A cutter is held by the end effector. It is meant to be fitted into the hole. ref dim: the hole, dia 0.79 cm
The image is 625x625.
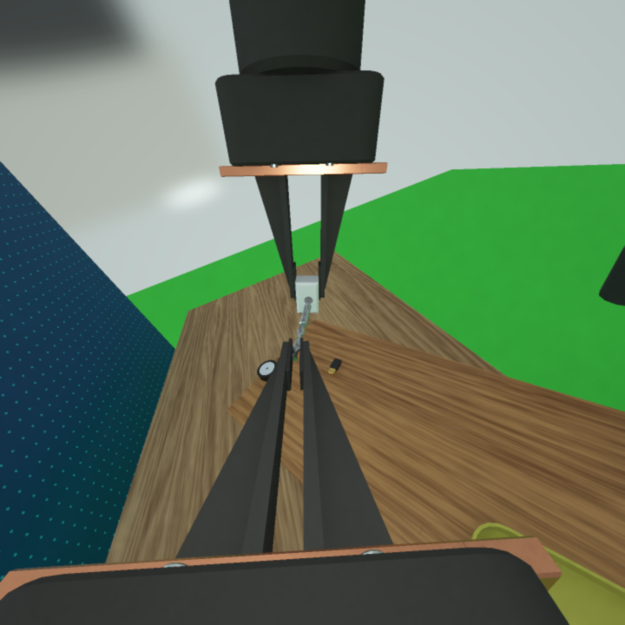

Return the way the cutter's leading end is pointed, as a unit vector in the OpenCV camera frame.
[0.12, -0.55, 0.83]
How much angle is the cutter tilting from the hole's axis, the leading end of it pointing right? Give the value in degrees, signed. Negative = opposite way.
6
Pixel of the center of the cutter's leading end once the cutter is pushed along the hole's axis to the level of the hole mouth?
(308, 296)
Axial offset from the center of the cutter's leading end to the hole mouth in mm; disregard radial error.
14 mm
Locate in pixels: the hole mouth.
(308, 300)
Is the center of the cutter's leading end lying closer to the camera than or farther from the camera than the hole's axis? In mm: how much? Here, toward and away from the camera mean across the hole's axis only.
4 mm closer
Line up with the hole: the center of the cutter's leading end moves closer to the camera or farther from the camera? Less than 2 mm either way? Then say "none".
Farther
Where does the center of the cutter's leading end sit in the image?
(308, 305)
